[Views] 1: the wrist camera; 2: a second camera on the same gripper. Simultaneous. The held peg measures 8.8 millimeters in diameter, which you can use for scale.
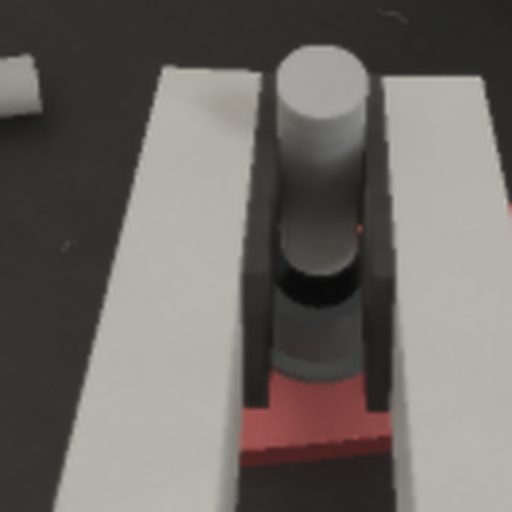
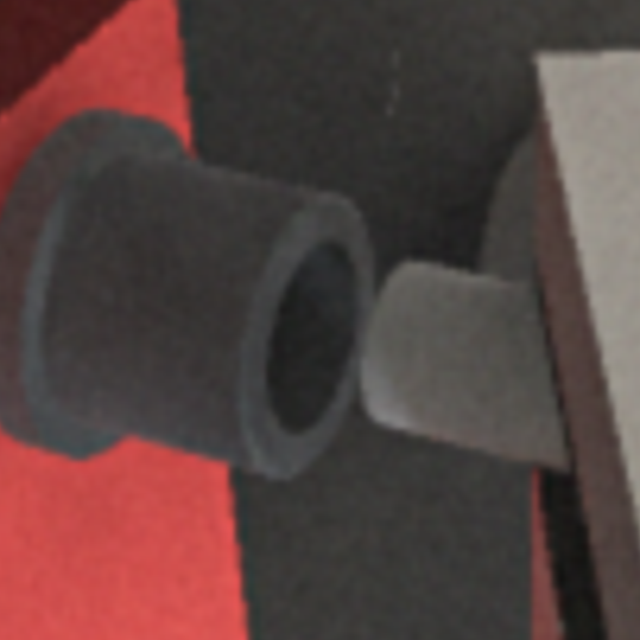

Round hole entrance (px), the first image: [318, 270]
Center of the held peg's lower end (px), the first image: [319, 243]
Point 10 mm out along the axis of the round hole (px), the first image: [318, 236]
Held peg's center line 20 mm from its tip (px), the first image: [320, 167]
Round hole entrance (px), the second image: [314, 336]
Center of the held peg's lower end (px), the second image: [398, 341]
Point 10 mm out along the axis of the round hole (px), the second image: [476, 377]
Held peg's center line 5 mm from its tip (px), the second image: [480, 361]
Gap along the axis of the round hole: 4.4 mm
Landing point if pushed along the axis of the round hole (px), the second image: [328, 324]
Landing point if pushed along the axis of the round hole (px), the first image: [318, 258]
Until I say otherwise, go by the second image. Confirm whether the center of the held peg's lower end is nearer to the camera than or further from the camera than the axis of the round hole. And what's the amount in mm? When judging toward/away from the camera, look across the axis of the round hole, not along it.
1.5 mm further
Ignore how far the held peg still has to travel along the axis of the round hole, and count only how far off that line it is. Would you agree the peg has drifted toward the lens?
No
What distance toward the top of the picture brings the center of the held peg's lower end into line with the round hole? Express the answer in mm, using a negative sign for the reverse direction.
-0.8
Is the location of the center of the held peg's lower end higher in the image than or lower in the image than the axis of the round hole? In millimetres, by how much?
0.8 mm higher
